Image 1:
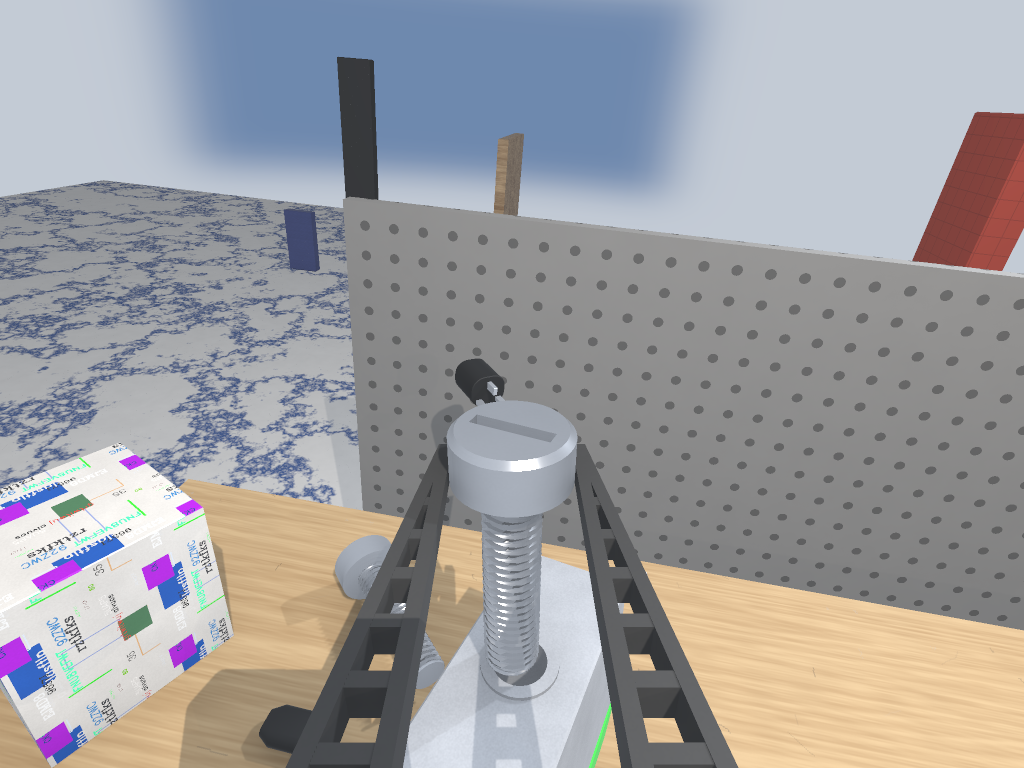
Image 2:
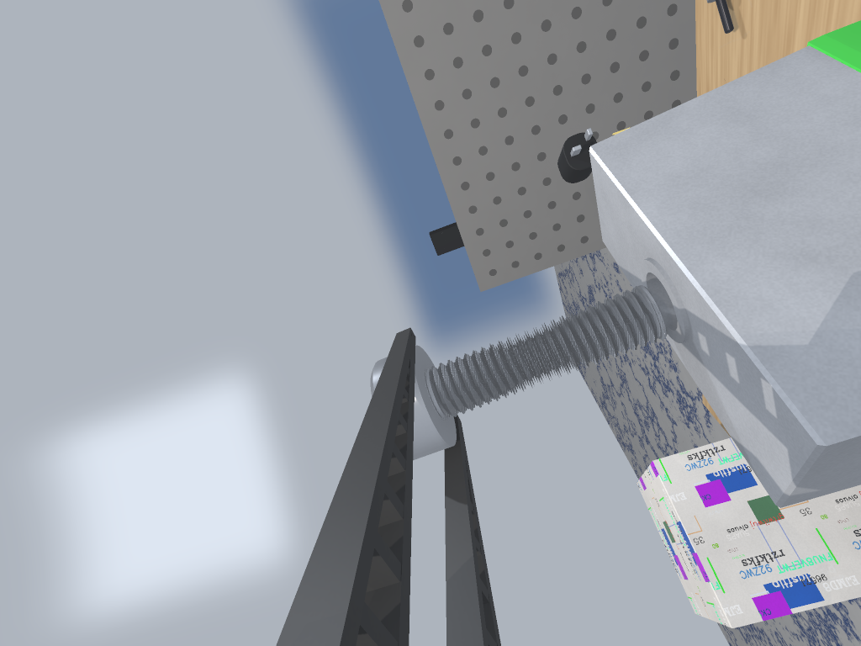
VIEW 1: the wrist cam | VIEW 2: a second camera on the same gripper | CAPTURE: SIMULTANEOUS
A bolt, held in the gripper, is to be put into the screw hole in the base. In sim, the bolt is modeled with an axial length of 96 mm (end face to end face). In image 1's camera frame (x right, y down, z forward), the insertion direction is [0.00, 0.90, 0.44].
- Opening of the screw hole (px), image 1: (519, 660)
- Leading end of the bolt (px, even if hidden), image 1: (511, 652)
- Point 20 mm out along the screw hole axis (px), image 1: (520, 621)
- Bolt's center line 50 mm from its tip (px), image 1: (511, 548)
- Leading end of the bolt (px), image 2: (653, 311)
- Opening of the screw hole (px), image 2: (661, 301)
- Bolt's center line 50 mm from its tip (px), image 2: (509, 366)
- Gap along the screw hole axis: 3 mm
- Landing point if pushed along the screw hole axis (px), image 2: (661, 308)
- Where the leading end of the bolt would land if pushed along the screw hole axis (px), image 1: (511, 658)
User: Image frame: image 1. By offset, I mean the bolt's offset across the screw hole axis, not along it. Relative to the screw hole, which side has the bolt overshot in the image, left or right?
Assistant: Left
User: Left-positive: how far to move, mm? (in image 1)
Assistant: -3 mm
